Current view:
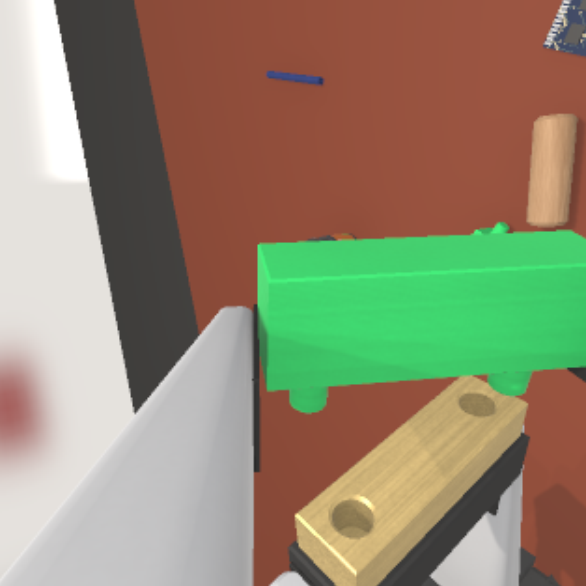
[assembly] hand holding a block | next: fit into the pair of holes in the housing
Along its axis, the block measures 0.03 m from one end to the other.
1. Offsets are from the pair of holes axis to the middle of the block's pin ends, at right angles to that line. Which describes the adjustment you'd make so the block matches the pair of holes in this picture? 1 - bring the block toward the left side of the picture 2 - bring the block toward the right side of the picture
2
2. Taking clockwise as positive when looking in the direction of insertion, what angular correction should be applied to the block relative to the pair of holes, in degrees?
-32°
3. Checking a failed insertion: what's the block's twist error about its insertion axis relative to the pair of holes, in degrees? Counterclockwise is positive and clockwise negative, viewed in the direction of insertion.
-32°
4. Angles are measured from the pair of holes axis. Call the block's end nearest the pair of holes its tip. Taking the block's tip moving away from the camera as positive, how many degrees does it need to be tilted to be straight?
4°
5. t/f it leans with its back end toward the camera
false
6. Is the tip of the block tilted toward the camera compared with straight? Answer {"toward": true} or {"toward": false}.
{"toward": true}
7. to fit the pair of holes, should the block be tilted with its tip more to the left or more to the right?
right
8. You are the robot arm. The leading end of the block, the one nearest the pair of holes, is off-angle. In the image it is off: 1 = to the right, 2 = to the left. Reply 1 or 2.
2
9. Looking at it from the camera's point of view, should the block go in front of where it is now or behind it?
front
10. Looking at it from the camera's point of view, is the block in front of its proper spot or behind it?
behind
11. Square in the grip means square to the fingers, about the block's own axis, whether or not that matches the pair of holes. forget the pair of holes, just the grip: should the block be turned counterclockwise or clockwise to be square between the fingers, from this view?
clockwise
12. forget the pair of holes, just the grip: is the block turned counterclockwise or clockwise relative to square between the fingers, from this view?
counterclockwise
